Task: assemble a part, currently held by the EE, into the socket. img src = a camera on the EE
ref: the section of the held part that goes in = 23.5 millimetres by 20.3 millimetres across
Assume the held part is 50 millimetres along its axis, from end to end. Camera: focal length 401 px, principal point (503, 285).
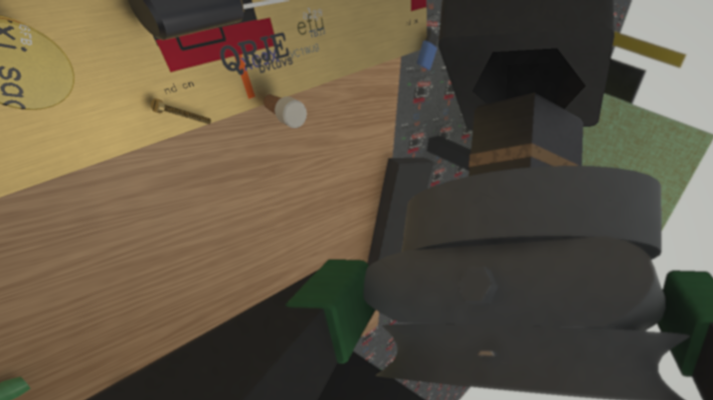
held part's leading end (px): (525, 129)
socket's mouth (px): (528, 88)
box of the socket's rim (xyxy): [474, 48, 582, 119]
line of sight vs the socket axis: 52°
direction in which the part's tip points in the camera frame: [0.07, -0.98, 0.20]
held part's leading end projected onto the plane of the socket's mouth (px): (527, 77)
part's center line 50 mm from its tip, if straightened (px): (516, 387)
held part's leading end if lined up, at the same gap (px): (526, 138)
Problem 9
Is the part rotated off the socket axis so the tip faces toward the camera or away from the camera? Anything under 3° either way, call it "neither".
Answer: neither
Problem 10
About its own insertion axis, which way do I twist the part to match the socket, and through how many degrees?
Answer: Clockwise, through 18 degrees.
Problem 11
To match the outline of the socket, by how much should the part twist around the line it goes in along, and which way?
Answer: Clockwise, 18°.
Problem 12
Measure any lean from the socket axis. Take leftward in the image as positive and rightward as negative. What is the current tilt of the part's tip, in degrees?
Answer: -2°
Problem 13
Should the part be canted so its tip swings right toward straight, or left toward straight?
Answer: Left
